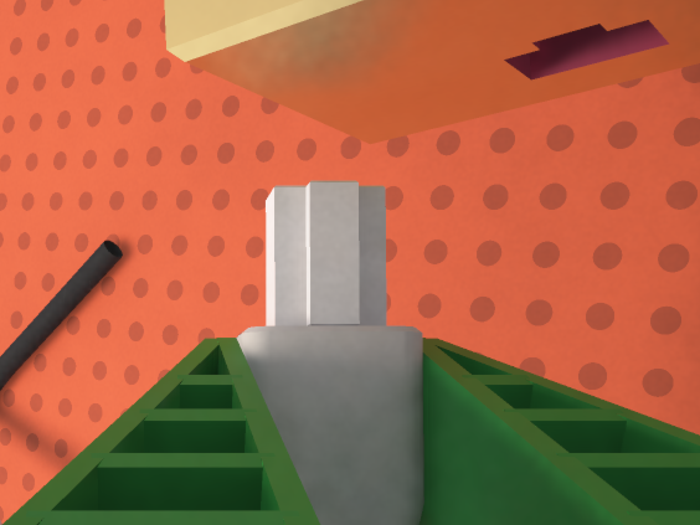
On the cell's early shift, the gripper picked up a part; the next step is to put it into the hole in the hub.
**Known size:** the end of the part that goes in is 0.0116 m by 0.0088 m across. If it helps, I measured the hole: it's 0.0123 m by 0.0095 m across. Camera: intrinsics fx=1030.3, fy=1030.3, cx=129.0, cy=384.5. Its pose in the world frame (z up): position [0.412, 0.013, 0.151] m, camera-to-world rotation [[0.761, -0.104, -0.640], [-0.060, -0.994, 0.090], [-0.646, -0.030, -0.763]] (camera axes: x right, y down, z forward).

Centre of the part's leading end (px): (323, 191)
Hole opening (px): (585, 52)
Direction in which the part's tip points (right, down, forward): [0.00, -1.00, 0.03]
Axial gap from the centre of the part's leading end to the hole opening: 7.6 mm
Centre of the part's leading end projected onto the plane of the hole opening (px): (320, 122)
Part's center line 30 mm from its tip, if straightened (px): (338, 471)

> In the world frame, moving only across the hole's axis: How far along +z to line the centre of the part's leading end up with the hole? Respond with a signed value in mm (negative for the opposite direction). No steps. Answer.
-0.3

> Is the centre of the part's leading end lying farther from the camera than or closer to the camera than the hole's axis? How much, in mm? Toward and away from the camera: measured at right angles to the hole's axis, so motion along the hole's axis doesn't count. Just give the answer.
Farther, 10.1 mm

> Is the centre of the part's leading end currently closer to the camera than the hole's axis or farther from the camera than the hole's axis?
Farther

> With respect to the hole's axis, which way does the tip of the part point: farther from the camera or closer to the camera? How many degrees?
Closer, 1.3°

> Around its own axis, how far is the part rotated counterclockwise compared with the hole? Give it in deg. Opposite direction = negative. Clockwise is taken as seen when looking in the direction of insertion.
-40.2

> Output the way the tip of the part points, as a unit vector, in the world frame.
[0.08, 1.00, 0.00]

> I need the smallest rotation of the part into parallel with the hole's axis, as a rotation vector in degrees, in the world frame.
[0, 0, 3]

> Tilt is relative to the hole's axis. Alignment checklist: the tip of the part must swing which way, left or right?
left

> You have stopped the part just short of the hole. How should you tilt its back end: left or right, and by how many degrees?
Right, 2.7°

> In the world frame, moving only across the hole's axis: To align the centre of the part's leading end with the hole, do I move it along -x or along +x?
+x
